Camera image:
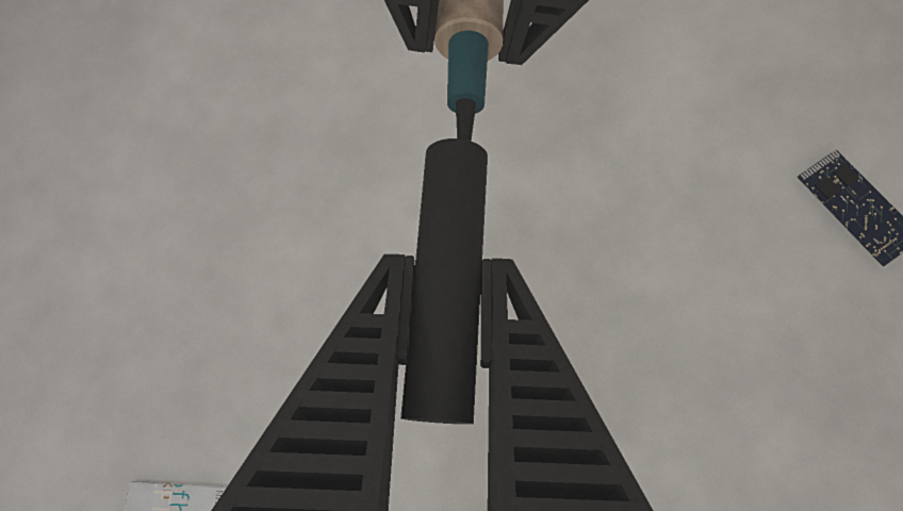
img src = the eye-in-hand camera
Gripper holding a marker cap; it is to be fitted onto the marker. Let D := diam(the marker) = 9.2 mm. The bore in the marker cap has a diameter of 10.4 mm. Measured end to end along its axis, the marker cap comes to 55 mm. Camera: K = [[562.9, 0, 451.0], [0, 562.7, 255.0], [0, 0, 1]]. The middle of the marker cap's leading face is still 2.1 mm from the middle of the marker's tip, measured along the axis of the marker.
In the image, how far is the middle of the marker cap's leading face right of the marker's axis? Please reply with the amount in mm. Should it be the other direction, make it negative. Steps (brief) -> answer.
Leading end at x=456, y=154, marker at x=463, y=147
Gap along the axis ≈ 2.1 mm
Pushed straight on, it lands at x=457, y=145
Its miss has a component of 6.8 px left
Scale that way ≈ 4.67 px/mm
Offset = 6.8 / 4.67 = 1.5 mm
=> -1.5
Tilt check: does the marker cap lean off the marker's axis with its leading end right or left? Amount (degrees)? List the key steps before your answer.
Leading end at x=456, y=154
50 mm back along its center line: x=439, y=394
If it were straight, that would be at x=445, y=395
The difference has a component of 6.0 px left
At about 5.46 px/mm, that's 6.0 / 5.46 = 1.1 mm
Its tail end leans asin(1.1 / 50) = 1° that way, so its leading end points right
=> 1° right
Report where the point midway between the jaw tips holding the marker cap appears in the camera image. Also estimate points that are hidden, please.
x=448, y=261
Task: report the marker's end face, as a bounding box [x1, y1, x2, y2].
[457, 144, 470, 150]
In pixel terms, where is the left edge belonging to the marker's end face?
x=457, y=147
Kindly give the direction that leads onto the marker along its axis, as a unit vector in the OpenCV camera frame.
[0.05, -0.94, 0.33]
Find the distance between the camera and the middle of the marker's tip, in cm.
12.3 cm
